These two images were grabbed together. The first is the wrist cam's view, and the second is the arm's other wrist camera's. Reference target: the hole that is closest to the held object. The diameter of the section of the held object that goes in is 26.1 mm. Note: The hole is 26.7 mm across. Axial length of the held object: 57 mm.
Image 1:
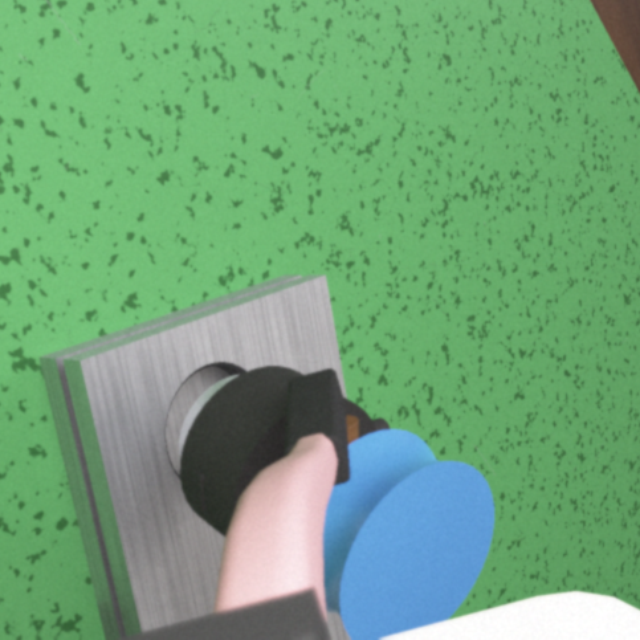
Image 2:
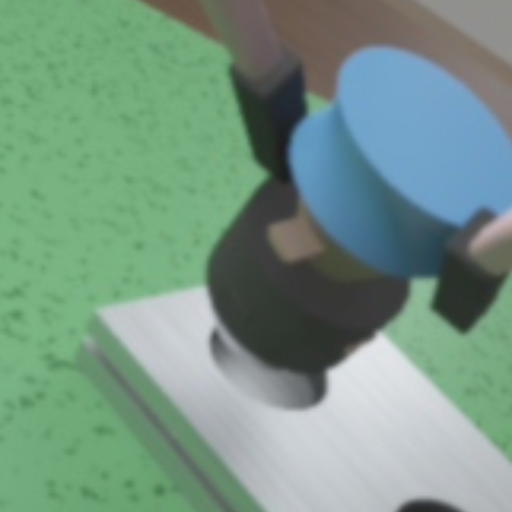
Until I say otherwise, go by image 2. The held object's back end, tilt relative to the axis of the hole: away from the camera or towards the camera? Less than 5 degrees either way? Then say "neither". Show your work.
If it were straight, the held object would be seen about 56° from end-on
It's seen about 42° from end-on
Its back end leans 56 - 42 = 14° towards the camera, so its leading end points away from the camera
Answer: towards
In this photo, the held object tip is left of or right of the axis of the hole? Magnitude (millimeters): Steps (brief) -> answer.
Leading end at (268, 317), hole at (271, 360)
Gap along the axis ≈ 12.3 mm
Pushed straight in, it lands at (242, 358)
Its miss has a component of 24.9 px left
Scale that way ≈ 4.75 px/mm
Offset = 24.9 / 4.75 = 5.2 mm
Answer: 5.2 mm left
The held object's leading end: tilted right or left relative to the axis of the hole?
left
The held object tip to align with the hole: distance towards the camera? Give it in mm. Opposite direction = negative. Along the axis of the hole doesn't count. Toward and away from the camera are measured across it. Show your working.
Image 2: leading end at (268, 317), hole at (271, 360)
Image 1: leading end at (232, 431), hole at (218, 428)
Let g be the gap along the axis, d the offset away from image 2's camera, and s the offset to the right in image 2
s ≈ -5.2 mm
In image 2 it looks 7.2 mm out along the axis: 0.81 g + 0.59 d + 0.01 s = 7.2
In image 1 it looks 0.4 mm across the axis (down is positive): -0.79 d + 0.61 s = 0.4
Solving: g = 12.2 mm, d = -4.5 mm
Answer: -4.5
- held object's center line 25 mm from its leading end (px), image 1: (306, 481)
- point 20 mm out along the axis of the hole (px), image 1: (283, 436)
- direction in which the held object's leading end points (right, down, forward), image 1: [-0.67, -0.30, 0.68]
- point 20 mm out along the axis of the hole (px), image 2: (313, 292)
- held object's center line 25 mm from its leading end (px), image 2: (330, 249)
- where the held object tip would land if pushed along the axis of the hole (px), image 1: (193, 426)
